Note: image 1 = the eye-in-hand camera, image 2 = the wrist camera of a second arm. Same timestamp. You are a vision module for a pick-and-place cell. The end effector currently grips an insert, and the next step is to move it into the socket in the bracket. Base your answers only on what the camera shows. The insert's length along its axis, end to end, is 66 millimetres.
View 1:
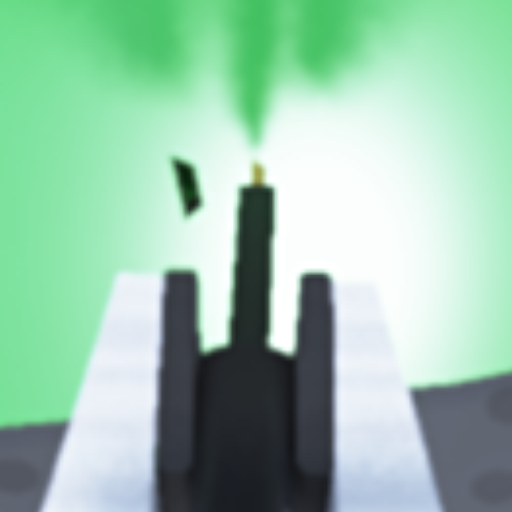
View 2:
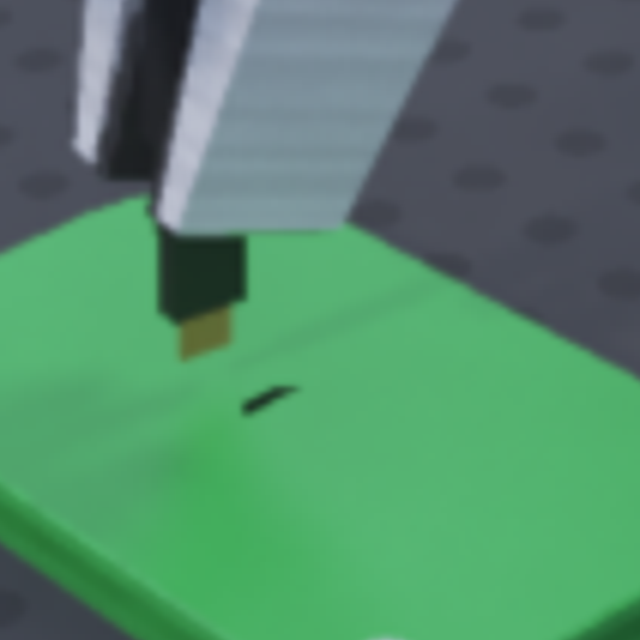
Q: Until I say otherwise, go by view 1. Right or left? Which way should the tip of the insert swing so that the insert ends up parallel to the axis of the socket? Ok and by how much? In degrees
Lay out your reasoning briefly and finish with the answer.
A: Tip at x=258, y=183
30 mm back along its center line: x=242, y=478
If it were straight, that would be at x=255, y=476
The difference has a component of 12.9 px left
At about 15.63 px/mm, that's 12.9 / 15.63 = 0.8 mm
Its tail end leans asin(0.8 / 30) = 2° that way, so its tip points right
Answer: 2° left

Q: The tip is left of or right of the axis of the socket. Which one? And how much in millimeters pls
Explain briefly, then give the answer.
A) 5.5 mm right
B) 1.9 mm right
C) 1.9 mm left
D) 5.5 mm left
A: Tip at x=258, y=183, socket at x=188, y=187
Gap along the axis ≈ 3.2 mm
Pushed straight in, it lands at x=259, y=157
Its miss has a component of 69.4 px right
Scale that way ≈ 12.6 px/mm
Offset = 69.4 / 12.6 = 5.5 mm
Answer: A

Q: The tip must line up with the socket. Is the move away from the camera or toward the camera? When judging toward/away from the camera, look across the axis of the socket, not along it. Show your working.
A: View 1: tip at x=258, y=183, socket at x=188, y=187
View 2: tip at x=203, y=350, socket at x=266, y=398
Let g be the gap along the axis, d the offset away from view 1's camera, and s the offset to the right in view 1
s ≈ 5.5 mm
In view 1 it looks -0.7 mm out along the axis: 0.63 g + 0.78 d - 0.03 s = -0.7
In view 2 it looks -5.5 mm across the axis (right is positive): 0.87 d - 0.49 s = -5.5
Solving: g = 3.1 mm, d = -3.2 mm
Answer: Away
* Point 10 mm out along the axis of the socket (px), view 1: x=183, y=269
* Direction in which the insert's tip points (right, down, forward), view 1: [0.00, -0.71, 0.71]
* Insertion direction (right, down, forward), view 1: [-0.03, -0.70, 0.71]
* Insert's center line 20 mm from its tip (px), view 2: x=199, y=152
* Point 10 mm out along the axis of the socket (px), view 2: x=264, y=301
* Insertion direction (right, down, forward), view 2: [0.09, 0.74, 0.66]
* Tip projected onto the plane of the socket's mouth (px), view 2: x=204, y=381

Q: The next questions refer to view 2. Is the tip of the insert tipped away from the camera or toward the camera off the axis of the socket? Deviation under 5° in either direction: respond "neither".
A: neither
